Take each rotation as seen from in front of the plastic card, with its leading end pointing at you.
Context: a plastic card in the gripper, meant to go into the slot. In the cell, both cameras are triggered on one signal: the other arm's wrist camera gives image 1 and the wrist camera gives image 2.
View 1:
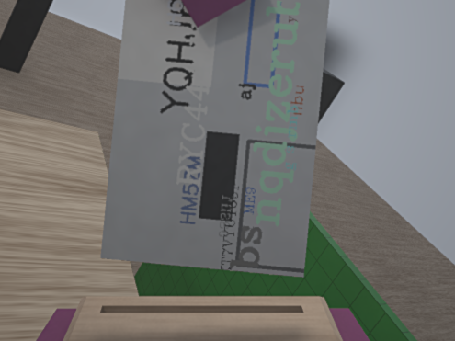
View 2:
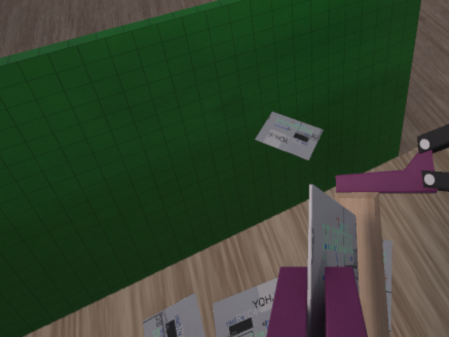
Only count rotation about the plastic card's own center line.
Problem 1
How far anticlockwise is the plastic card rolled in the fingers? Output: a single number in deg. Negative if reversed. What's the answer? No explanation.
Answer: 1.0
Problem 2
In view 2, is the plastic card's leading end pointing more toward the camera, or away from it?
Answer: away
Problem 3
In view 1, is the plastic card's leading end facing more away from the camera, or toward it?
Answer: away
